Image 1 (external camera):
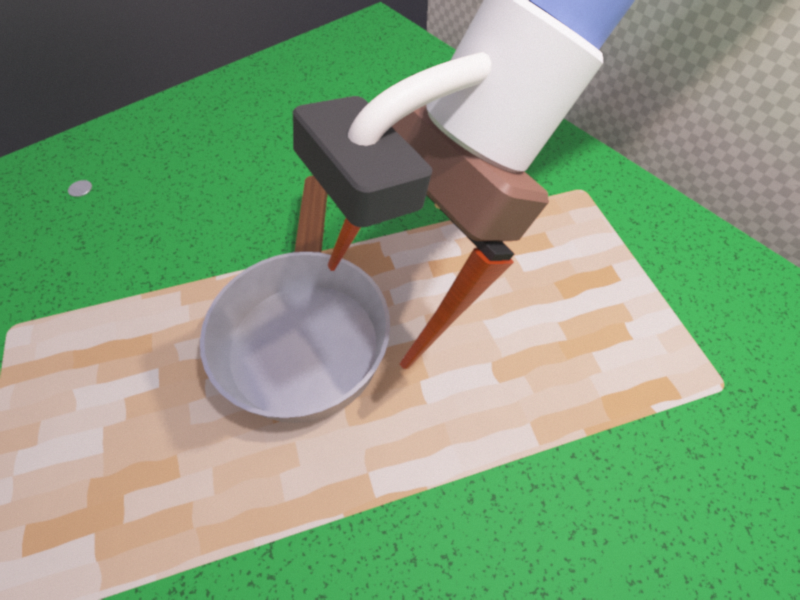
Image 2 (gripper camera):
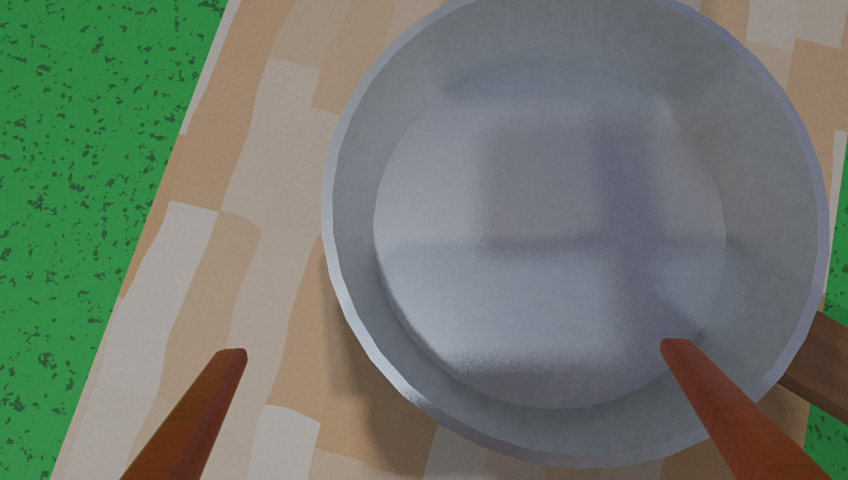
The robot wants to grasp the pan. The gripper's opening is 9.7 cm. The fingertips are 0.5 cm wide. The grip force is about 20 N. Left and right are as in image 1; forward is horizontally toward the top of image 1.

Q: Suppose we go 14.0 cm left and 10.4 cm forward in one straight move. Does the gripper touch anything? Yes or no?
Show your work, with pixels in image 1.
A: Path of the gripper's tip: (364, 314) to (208, 211)
Height above the table: 7.3 cm to 7.3 cm
Nothing is in the way.
Answer: No
